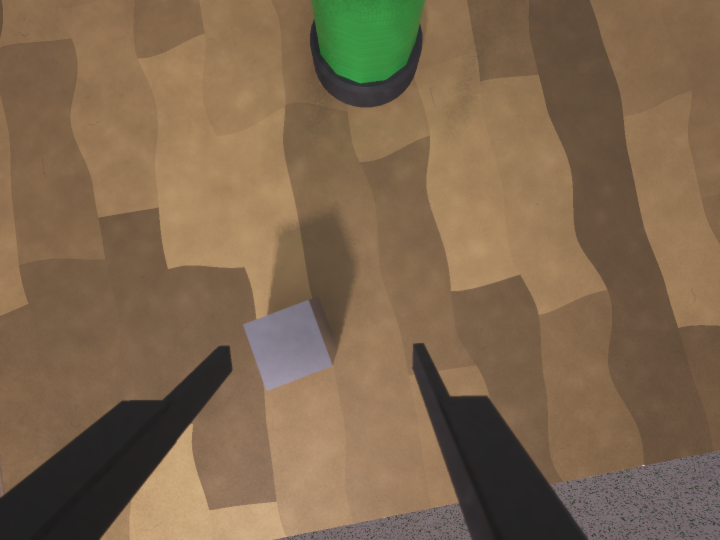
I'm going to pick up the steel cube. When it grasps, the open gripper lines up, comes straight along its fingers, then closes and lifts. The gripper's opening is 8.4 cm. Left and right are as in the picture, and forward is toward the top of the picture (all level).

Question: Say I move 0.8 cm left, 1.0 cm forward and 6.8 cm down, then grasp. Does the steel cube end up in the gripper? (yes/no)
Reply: no

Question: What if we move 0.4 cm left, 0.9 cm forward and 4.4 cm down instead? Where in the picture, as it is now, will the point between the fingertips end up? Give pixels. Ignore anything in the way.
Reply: (324, 323)

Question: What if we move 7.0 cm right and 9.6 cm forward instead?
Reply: (468, 154)

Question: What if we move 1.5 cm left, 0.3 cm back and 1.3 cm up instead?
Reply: (282, 371)

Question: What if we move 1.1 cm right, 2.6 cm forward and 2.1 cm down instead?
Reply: (347, 297)

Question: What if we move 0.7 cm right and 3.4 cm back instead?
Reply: (337, 432)

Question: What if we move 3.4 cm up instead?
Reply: (308, 383)

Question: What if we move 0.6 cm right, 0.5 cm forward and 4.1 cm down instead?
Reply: (341, 329)
